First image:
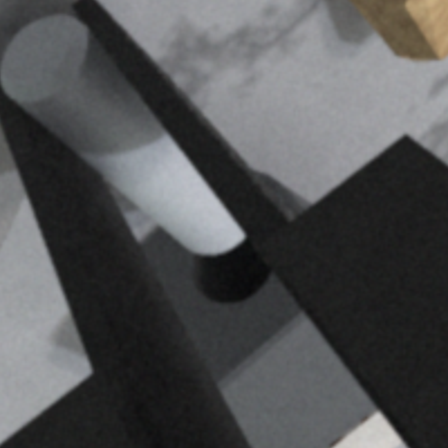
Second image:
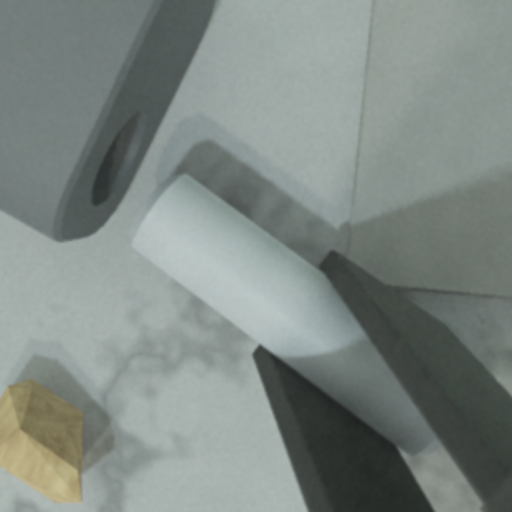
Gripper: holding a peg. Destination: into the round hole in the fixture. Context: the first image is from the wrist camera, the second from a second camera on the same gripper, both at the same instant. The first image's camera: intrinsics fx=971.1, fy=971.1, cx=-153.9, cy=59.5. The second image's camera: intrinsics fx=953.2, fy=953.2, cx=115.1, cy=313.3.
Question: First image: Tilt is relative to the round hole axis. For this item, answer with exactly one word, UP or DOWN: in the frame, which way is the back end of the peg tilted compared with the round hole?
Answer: UP
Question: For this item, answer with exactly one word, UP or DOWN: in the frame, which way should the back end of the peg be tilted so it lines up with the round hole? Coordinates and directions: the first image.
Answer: DOWN
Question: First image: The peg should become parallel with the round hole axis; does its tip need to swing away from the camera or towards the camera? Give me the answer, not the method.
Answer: towards
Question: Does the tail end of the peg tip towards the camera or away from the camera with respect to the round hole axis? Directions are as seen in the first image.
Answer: towards
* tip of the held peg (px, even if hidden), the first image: [217, 219]
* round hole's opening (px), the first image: [230, 257]
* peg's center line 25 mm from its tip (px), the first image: [147, 154]
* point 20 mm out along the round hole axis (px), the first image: [164, 220]
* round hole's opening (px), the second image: [119, 159]
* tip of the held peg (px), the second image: [151, 204]
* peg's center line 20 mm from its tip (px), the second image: [251, 279]
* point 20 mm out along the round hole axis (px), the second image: [229, 218]
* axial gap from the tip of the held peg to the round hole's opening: 0.76 cm
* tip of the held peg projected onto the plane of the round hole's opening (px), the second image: [111, 183]
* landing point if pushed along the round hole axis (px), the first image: [241, 233]
